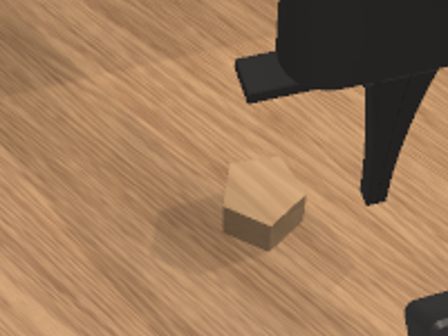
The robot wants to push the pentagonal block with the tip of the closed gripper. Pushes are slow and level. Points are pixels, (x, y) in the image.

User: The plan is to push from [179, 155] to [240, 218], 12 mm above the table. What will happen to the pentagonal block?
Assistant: It slides, and turns counterclockwise by about 30° (seen from above).
